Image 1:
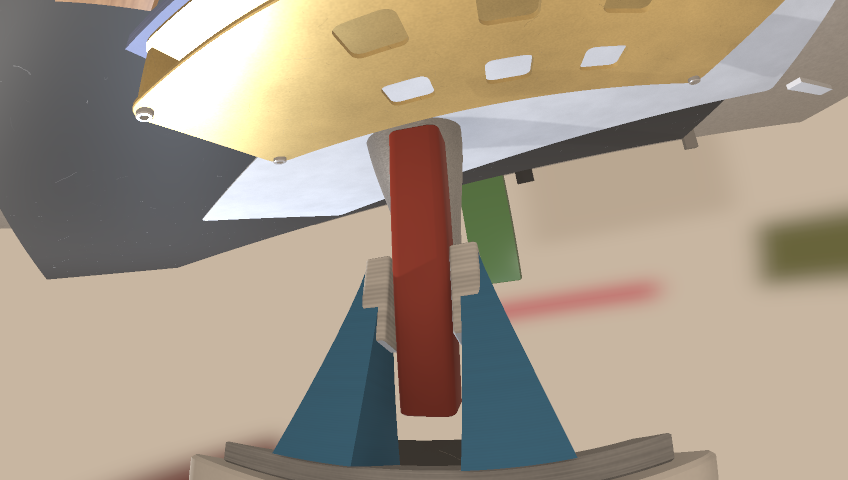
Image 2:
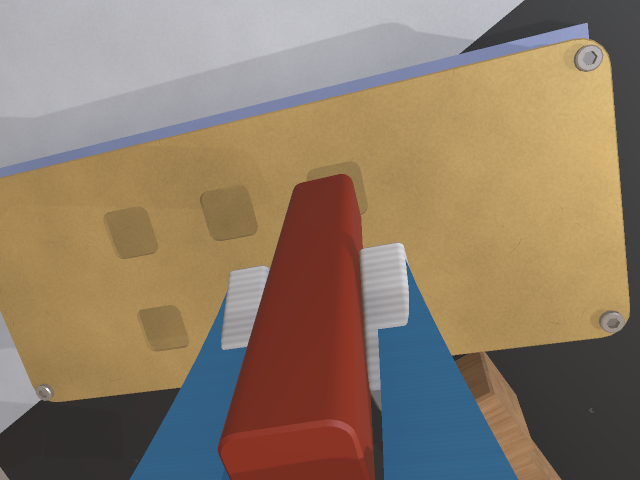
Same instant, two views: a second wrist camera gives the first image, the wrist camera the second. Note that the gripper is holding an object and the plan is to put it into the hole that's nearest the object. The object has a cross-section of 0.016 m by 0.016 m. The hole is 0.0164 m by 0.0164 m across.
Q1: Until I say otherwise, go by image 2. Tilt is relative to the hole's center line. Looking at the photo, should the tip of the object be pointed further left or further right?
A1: It should be pointed further right.

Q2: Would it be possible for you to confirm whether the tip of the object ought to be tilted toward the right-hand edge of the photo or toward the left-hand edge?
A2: It ought to be tilted toward the right-hand edge.

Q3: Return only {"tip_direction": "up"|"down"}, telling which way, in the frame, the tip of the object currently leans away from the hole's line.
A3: {"tip_direction": "up"}
